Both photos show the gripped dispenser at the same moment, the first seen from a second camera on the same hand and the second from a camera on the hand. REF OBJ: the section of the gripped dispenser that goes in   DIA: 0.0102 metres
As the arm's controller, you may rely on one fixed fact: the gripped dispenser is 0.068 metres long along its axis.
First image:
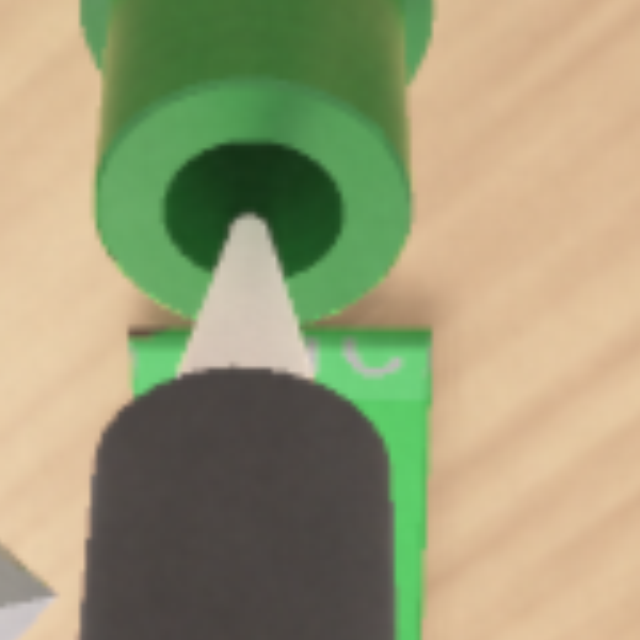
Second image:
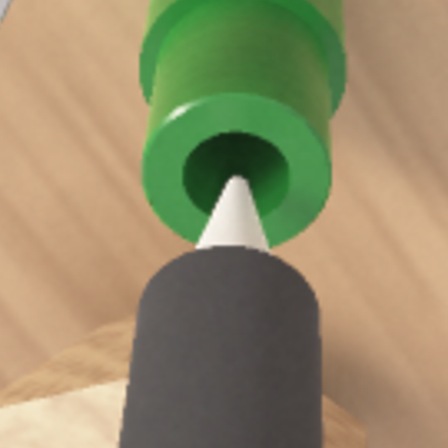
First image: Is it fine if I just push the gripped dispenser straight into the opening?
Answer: Yes. It's lined up and straight, so push it straight in.
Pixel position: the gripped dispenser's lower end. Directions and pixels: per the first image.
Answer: [249, 229]
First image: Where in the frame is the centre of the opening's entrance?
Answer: [253, 213]
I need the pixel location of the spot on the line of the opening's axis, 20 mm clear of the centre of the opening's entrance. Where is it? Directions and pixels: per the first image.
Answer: [248, 446]
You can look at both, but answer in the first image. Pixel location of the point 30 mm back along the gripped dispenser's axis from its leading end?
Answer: [239, 605]
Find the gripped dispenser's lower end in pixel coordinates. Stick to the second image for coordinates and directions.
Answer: [237, 185]
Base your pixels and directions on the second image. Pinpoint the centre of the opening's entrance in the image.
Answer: [236, 177]
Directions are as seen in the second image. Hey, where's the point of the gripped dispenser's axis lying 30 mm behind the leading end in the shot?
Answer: [224, 392]
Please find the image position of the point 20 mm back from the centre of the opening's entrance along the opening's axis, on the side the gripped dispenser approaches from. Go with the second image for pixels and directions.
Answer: [228, 304]
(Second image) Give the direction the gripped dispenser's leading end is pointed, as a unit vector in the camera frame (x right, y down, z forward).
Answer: [0.00, -0.48, 0.88]
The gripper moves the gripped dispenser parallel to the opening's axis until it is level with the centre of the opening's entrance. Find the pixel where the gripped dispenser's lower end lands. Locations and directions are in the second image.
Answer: [237, 176]
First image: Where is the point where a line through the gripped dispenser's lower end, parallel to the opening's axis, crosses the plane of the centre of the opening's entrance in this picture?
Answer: [250, 211]
